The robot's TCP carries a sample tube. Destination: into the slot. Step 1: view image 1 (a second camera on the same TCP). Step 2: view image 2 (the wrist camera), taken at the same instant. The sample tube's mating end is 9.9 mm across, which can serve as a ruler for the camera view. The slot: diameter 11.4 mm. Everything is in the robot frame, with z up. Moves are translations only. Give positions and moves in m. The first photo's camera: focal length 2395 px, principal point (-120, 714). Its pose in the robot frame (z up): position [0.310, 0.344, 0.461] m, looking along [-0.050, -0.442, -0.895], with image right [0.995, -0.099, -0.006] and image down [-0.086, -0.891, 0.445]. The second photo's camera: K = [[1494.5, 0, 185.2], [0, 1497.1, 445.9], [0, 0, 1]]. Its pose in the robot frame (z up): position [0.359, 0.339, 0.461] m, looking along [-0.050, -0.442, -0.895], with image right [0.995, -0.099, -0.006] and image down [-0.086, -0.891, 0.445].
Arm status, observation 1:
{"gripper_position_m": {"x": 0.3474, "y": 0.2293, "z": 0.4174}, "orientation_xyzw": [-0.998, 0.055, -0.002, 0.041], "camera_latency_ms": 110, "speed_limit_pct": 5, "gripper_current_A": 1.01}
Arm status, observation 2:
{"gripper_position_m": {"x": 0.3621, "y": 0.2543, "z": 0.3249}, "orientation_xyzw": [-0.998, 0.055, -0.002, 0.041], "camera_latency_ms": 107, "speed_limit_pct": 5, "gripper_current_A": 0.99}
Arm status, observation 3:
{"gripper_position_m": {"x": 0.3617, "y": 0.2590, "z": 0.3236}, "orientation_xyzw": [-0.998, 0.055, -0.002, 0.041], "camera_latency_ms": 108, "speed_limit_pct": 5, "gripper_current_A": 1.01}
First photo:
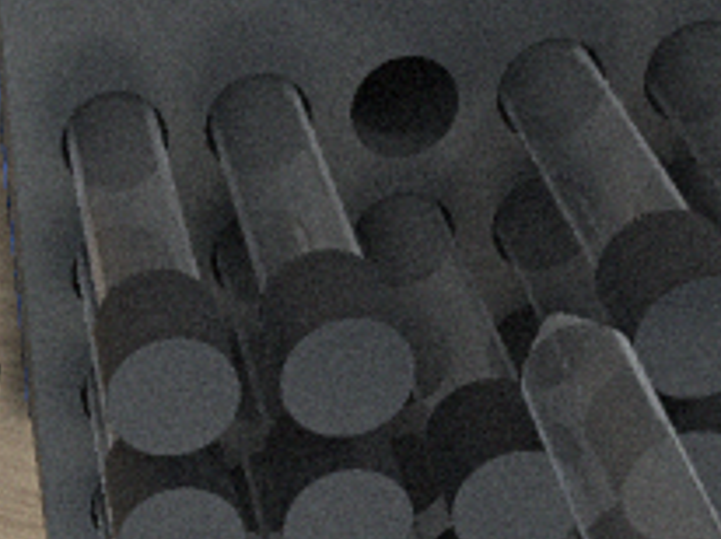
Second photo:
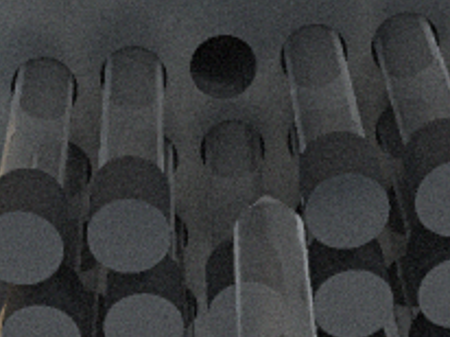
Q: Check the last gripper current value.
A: 1.01 A

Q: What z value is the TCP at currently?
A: 0.3236

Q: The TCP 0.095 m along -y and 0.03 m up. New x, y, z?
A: {"x": 0.3617, "y": 0.1640, "z": 0.3536}

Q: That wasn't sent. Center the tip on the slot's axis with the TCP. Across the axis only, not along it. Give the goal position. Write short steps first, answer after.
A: Now at {"x": 0.3617, "y": 0.2590, "z": 0.3236}
Move by {"x": -0.0044, "y": 0.0008, "z": 0.0002}
x: 0.3617 - 0.0044 = 0.3573
y: 0.2590 + 0.0008 = 0.2598
z: 0.3236 + 0.0002 = 0.3238
Final answer: {"x": 0.3573, "y": 0.2598, "z": 0.3238}
